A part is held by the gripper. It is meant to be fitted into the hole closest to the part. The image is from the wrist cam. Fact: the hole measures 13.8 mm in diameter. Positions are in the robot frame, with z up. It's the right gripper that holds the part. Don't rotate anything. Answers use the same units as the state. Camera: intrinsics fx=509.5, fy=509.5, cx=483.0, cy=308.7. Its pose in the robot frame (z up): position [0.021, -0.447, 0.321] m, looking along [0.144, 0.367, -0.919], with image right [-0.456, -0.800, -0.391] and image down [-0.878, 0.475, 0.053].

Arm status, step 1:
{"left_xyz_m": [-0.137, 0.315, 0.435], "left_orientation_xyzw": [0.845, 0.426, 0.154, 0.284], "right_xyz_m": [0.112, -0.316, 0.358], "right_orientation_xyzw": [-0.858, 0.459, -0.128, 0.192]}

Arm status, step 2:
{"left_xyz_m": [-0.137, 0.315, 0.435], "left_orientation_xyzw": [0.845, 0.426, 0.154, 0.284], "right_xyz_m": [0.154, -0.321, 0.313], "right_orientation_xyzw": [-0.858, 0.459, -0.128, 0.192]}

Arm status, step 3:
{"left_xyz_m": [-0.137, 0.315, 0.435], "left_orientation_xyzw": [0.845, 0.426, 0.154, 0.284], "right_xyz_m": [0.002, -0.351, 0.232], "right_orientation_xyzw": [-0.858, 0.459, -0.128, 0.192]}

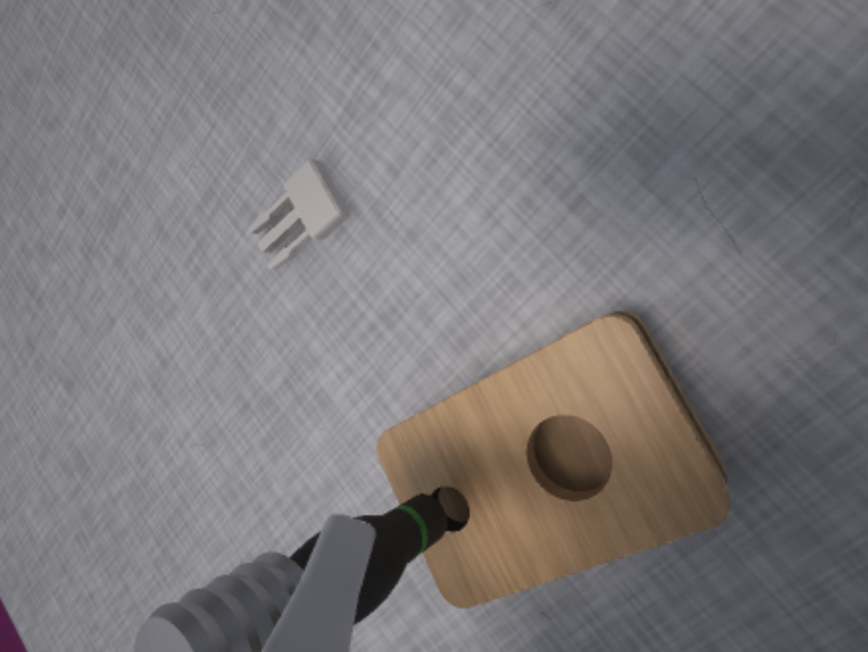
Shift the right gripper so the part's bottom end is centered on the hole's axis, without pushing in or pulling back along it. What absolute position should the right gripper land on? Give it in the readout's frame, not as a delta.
[0.000, -0.351, 0.232]
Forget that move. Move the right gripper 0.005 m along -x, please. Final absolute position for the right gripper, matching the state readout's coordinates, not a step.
[-0.003, -0.351, 0.232]
